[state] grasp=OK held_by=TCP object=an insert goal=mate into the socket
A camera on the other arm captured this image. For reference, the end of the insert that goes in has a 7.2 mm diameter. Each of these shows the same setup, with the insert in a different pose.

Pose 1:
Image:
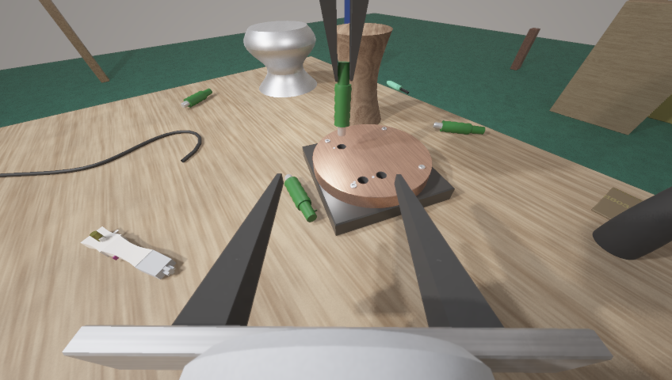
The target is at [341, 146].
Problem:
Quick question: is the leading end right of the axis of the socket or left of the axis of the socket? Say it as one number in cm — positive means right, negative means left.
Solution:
0.0
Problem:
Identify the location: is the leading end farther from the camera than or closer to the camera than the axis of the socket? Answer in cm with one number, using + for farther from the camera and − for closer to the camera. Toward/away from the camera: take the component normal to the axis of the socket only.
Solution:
-0.3
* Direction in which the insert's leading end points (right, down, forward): [-0.02, 0.83, 0.56]

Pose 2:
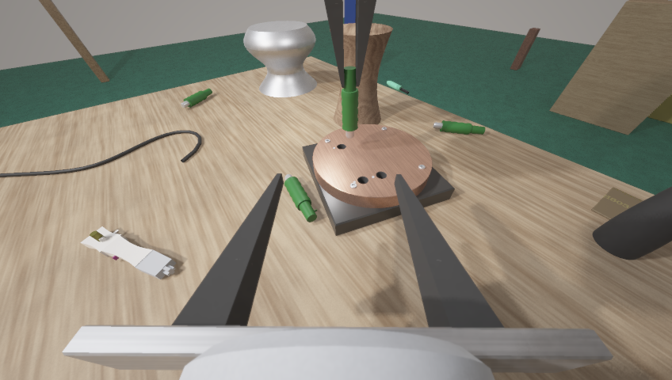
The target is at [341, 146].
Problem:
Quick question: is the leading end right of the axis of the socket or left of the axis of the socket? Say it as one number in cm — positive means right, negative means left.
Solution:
0.8
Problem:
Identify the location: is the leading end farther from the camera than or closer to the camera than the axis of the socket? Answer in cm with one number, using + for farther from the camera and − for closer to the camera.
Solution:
-0.1
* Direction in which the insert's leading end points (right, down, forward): [0.04, 0.72, 0.69]

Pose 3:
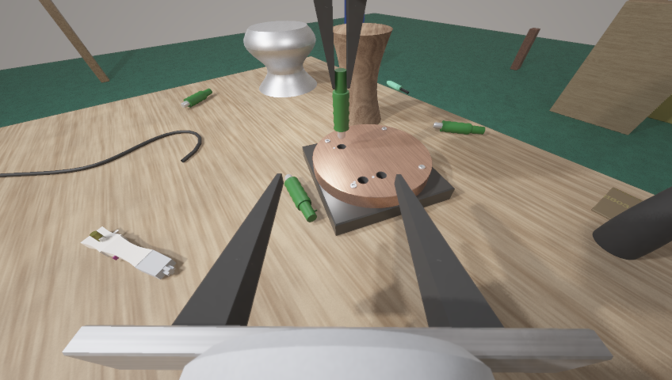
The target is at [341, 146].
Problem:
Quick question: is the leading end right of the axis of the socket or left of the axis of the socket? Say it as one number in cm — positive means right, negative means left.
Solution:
0.0
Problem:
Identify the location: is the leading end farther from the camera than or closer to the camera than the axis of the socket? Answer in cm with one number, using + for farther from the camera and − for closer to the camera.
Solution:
0.0
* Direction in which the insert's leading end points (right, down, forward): [0.02, 0.70, 0.71]

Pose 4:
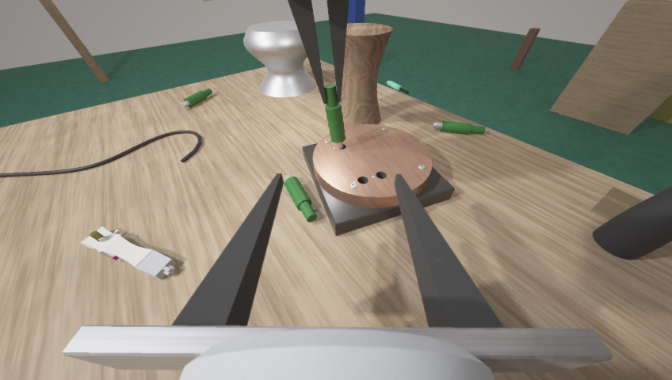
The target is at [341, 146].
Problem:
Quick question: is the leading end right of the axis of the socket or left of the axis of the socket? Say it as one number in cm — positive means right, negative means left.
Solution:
-0.2
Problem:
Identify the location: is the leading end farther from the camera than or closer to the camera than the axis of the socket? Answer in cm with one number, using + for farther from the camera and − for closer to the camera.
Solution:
-0.2
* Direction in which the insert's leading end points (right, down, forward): [0.13, 0.69, 0.71]

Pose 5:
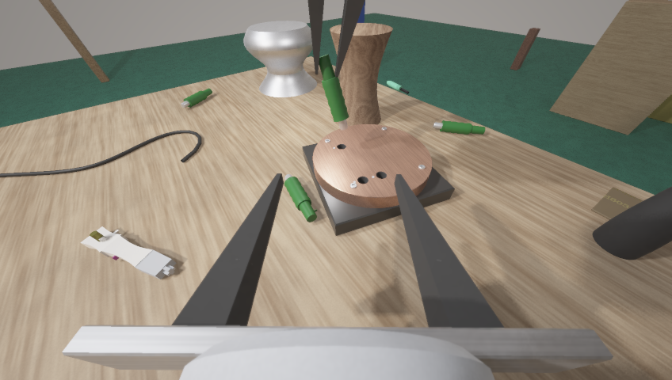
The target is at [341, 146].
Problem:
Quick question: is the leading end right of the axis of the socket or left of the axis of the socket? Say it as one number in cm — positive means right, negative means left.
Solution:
0.3
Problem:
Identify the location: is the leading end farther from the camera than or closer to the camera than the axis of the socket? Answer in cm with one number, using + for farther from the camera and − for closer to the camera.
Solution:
-0.3
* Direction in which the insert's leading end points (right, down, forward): [0.29, 0.79, 0.54]

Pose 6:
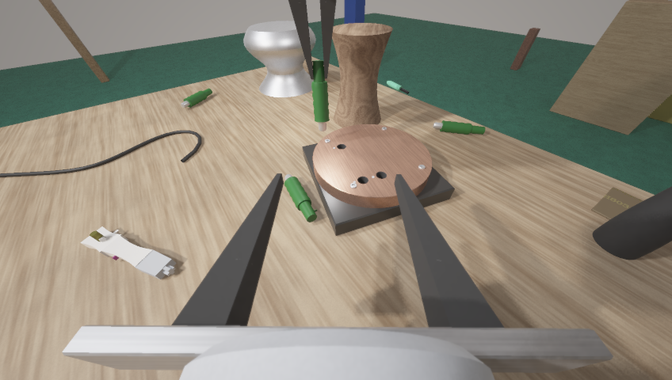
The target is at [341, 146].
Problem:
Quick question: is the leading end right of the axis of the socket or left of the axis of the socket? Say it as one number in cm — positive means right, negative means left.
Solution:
-1.7
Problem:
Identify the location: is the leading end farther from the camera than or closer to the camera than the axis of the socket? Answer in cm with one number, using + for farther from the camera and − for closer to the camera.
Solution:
1.0
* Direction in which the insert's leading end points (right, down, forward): [0.03, 0.84, 0.54]

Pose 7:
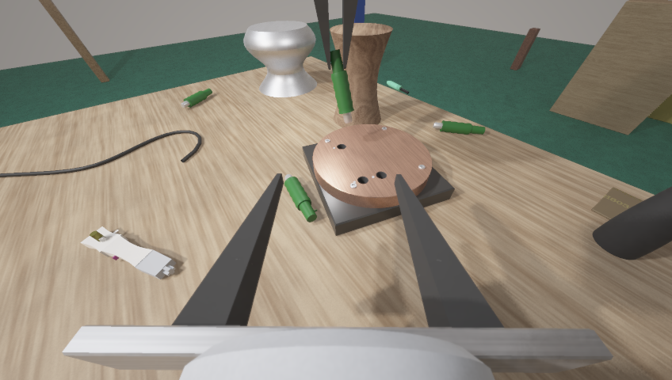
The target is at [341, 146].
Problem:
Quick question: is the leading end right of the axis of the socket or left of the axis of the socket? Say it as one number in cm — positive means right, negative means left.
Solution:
0.7
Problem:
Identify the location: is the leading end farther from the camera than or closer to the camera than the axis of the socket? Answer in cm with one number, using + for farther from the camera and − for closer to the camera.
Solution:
0.8
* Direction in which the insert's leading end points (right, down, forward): [0.22, 0.87, 0.44]

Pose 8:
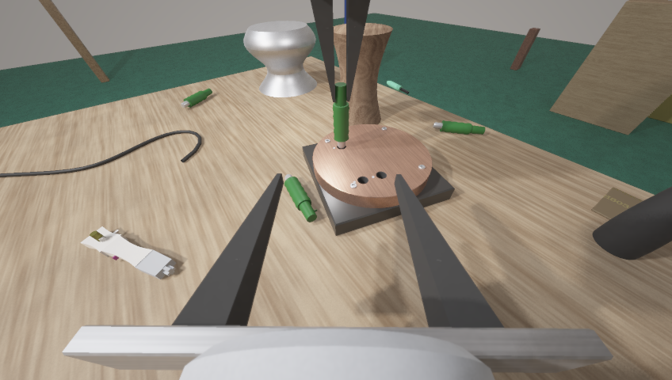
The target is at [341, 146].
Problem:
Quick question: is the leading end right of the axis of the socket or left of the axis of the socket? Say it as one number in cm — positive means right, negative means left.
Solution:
0.0
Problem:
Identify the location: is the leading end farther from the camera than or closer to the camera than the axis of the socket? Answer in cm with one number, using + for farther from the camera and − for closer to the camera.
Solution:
0.0
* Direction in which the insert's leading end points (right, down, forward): [0.02, 0.70, 0.71]
